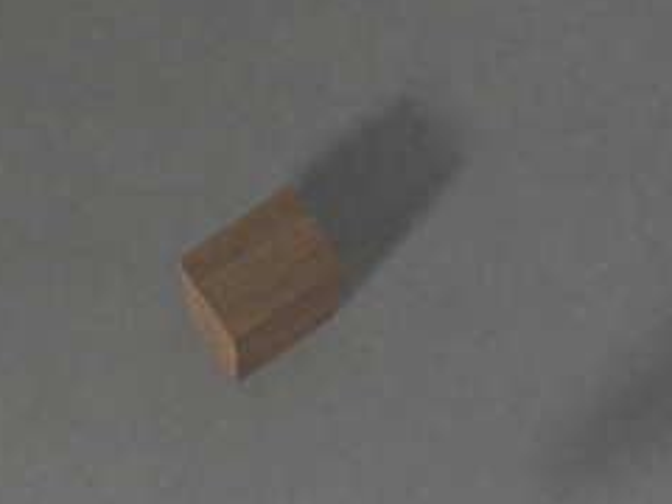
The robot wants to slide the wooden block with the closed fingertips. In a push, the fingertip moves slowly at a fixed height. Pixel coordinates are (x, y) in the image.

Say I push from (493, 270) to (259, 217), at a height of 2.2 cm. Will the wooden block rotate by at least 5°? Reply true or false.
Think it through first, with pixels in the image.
In the image, it goes mostly left.
The center of mass is at (261, 290). Projected to the push's height, it's at (261, 277).
The push's line passes above the center of mass.
Pushing left, above the center of mass, turns it counterclockwise.
Answer: true
